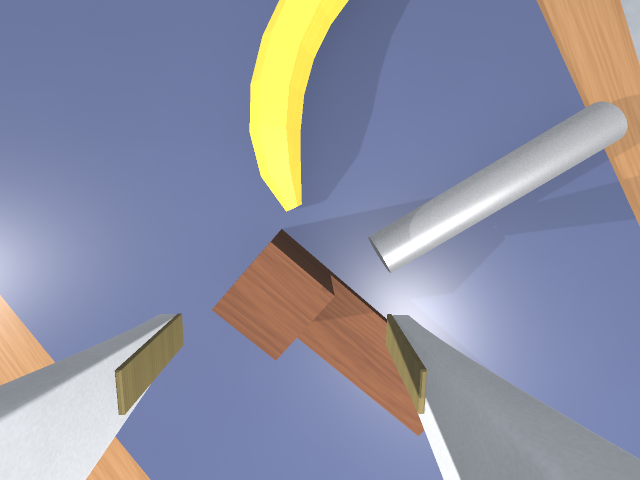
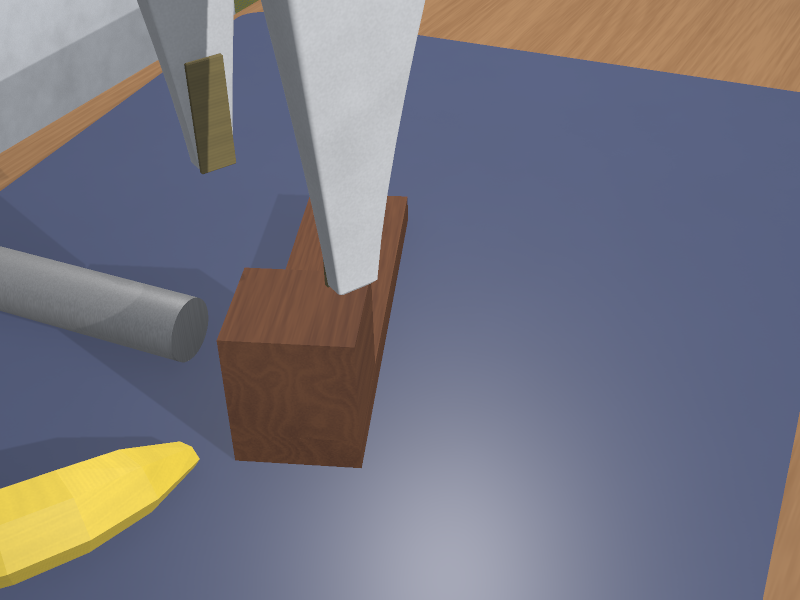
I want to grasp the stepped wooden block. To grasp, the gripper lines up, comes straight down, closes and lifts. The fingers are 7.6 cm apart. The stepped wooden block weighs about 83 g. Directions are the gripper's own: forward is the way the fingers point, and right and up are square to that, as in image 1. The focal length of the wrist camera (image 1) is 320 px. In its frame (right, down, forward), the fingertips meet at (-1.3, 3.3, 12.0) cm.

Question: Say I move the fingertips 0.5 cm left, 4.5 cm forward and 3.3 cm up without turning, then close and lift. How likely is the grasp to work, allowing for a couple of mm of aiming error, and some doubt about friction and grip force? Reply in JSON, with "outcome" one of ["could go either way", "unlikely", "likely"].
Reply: {"outcome": "unlikely"}

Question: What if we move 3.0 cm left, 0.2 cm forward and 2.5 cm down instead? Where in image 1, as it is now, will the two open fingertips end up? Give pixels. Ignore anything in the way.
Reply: (112, 387) and (307, 387)

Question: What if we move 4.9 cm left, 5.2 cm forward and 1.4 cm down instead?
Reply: (131, 312) and (273, 312)
